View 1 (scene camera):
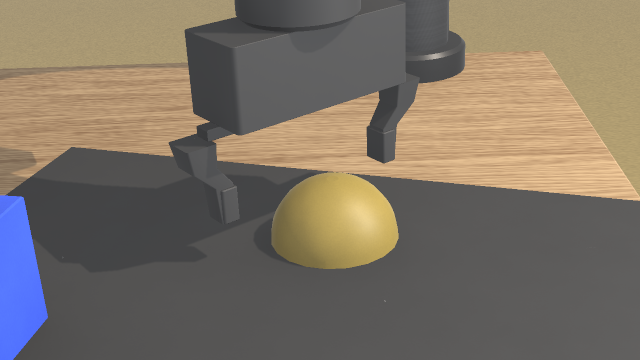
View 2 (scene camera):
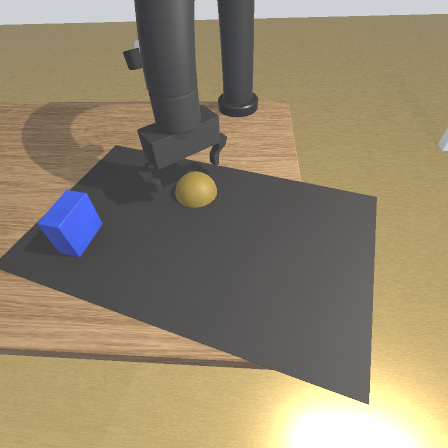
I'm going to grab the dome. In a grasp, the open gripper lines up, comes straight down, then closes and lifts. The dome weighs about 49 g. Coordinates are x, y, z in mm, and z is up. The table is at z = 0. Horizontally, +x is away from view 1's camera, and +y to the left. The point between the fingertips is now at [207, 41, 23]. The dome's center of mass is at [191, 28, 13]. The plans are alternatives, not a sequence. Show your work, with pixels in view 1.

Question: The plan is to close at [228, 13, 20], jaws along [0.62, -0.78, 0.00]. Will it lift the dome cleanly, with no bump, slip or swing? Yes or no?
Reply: Open fingertips: [289, 198] and [420, 148]
Their height above the table: 20 mm
Way in: a finger hits the dome at [294, 190].
Answer: No

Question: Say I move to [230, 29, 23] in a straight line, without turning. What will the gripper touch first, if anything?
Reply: Path of the gripper's tip: [307, 185] to [329, 166]
Height above the table: 23 mm to 23 mm
Nothing is in the way.
Answer: Nothing
